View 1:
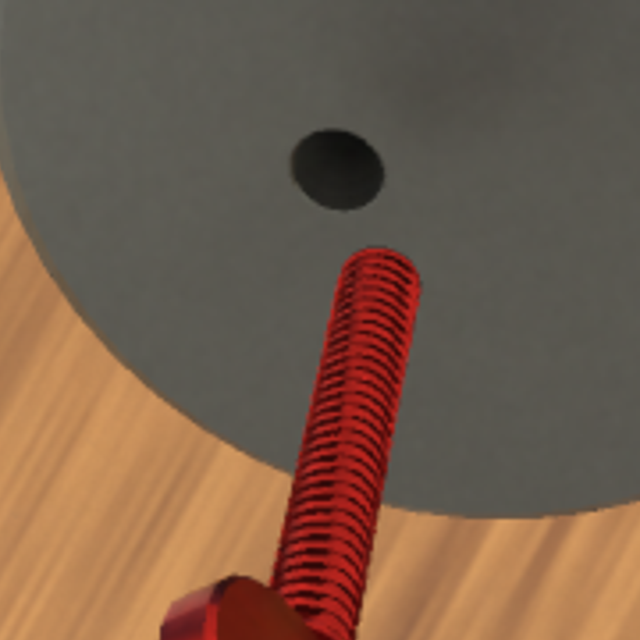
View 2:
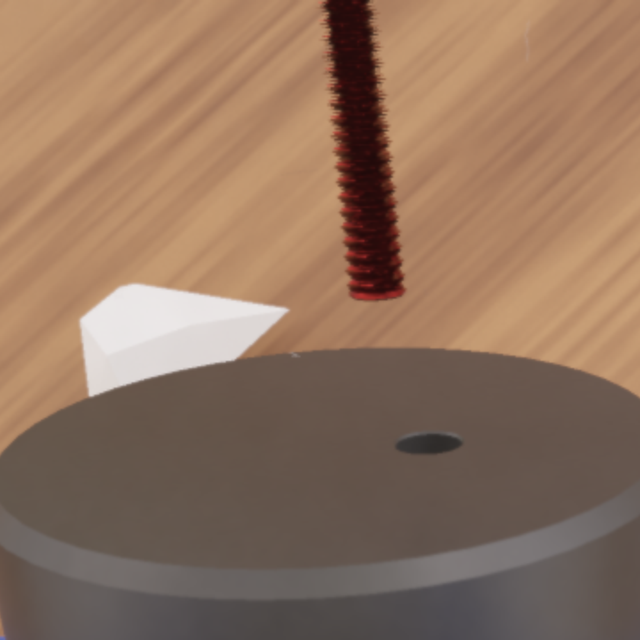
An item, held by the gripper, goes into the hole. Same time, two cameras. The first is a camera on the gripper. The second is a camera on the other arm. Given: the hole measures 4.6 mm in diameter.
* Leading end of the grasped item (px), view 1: x=380, y=279
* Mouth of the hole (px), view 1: x=337, y=172
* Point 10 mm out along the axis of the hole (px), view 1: x=305, y=275
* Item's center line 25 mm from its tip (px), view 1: x=313, y=604
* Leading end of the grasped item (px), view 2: x=377, y=295
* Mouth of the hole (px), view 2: x=428, y=442
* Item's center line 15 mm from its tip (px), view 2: x=352, y=56
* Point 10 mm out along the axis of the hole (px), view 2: x=417, y=298
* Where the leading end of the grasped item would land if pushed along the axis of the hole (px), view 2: x=389, y=433
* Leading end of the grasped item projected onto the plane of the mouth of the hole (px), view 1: x=408, y=179

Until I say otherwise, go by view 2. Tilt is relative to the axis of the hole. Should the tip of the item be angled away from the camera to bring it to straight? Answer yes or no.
yes

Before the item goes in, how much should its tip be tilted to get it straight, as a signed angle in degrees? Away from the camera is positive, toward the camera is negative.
+2°

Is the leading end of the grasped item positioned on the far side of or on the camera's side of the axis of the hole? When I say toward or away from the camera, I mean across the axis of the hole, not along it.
Far side

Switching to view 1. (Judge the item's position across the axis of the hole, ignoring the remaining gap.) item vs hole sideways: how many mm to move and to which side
3.5 mm, left
